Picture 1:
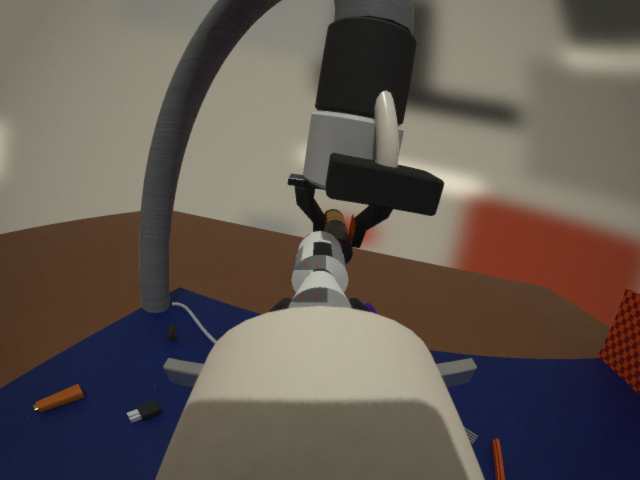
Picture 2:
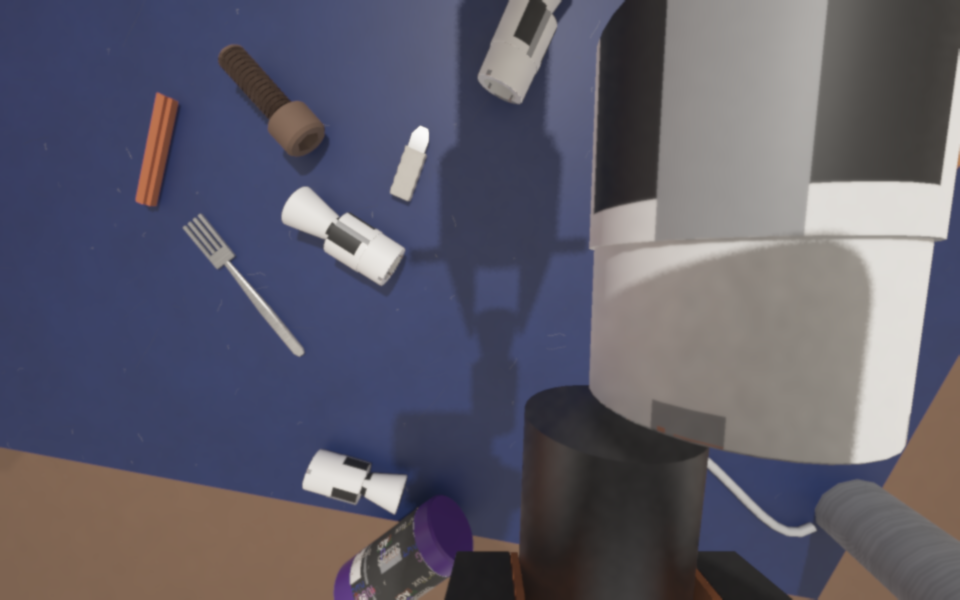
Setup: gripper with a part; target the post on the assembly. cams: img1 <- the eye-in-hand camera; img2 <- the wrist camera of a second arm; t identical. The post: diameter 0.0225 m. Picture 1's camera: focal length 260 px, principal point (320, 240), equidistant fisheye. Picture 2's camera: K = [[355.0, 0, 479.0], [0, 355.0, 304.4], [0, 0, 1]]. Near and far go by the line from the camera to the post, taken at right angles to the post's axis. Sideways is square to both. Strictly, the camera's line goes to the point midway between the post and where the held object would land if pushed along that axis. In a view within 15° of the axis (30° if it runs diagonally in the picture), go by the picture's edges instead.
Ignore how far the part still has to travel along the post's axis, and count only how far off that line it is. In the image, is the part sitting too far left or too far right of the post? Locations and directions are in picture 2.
Right
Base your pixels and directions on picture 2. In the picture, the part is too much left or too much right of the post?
Too much right
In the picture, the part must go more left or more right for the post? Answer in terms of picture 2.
More left
